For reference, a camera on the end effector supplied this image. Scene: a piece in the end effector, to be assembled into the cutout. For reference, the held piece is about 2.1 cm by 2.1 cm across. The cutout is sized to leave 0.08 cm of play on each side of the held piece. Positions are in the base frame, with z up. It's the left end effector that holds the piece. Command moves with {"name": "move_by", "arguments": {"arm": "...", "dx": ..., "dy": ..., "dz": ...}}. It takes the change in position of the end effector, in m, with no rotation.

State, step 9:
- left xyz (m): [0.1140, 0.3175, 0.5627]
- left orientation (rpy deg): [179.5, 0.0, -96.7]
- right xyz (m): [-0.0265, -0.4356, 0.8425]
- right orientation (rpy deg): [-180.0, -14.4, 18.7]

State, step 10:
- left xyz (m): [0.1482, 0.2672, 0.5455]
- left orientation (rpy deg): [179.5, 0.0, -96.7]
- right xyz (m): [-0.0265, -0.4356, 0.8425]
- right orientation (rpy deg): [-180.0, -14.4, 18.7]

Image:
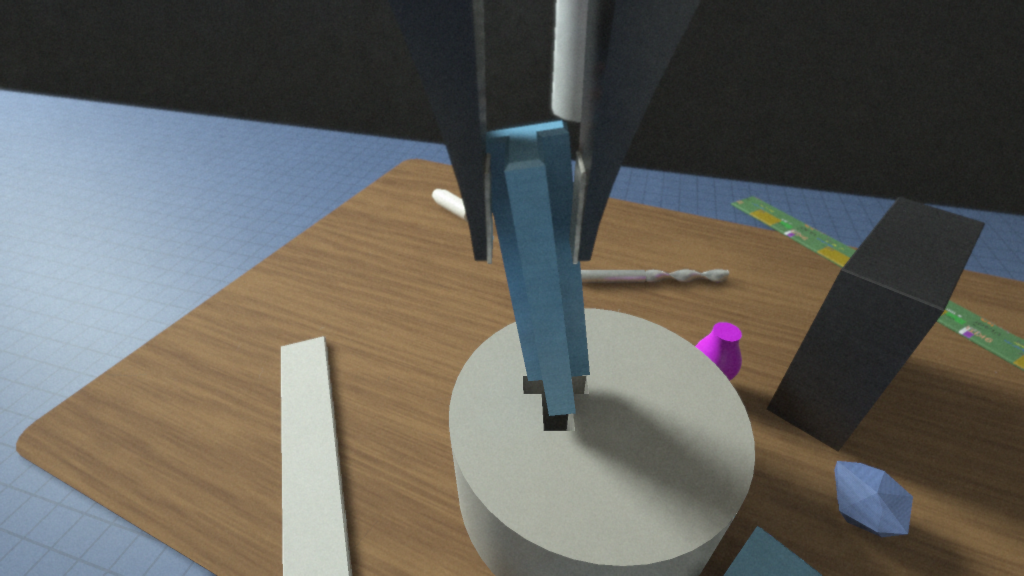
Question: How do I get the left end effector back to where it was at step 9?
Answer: {"name": "move_by", "arguments": {"arm": "left", "dx": -0.0342, "dy": 0.0503, "dz": 0.0172}}
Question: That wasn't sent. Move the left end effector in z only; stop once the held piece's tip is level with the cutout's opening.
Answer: {"name": "move_by", "arguments": {"arm": "left", "dx": 0.0000, "dy": 0.0000, "dz": -0.0051}}
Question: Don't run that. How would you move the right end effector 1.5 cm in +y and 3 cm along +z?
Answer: {"name": "move_by", "arguments": {"arm": "right", "dx": 0.0000, "dy": 0.0150, "dz": 0.0300}}
